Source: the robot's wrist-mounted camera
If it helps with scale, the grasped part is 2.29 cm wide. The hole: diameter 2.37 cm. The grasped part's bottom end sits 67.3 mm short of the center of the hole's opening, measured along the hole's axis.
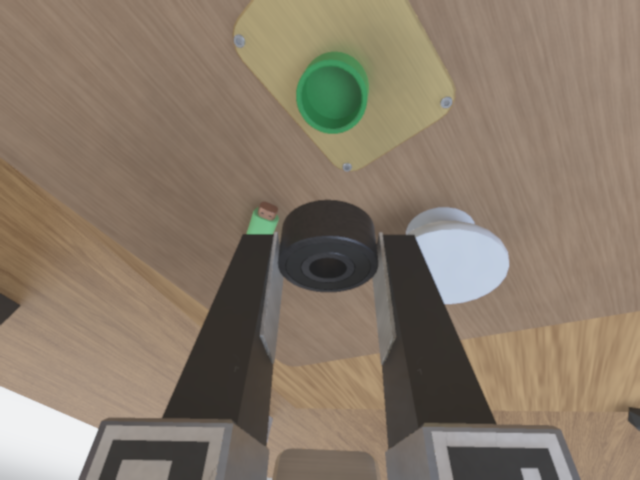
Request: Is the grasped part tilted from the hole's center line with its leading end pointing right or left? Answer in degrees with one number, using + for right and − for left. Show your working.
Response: Leading end at [328, 232]
10 mm back along its center line: [327, 266]
If it were straight, that would be at [321, 262]
The difference has a component of 7.4 px right
At about 4.39 px/mm, that's 7.4 / 4.39 = 1.7 mm
Its rear end leans asin(1.7 / 10) = 10° that way, so its leading end points left
Final answer: -10
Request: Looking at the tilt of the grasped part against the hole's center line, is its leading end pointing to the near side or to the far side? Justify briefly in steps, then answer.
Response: Leading end at [328, 232]
10 mm back along its center line: [327, 266]
If it were straight, that would be at [321, 262]
The difference has a component of 2.8 px to the far side
At about 2.92 px/mm, that's 2.8 / 2.92 = 1.0 mm
Its rear end leans asin(1.0 / 10) = 6° that way, so its leading end points to the near side
Final answer: Near side
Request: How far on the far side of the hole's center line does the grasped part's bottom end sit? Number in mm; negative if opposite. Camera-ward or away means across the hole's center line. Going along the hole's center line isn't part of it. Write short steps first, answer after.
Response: Leading end at [328, 232], hole at [330, 100]
Gap along the axis ≈ 67.3 mm
Pushed straight in, it lands at [352, 120]
Its miss has a component of 12.9 px to the far side
Scale that way ≈ 2.53 px/mm
Offset = 12.9 / 2.53 = 5.1 mm
Final answer: 5.1
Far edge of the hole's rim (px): [323, 128]
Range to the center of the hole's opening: 13.4 cm
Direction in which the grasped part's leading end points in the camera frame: [0.02, -0.78, 0.63]
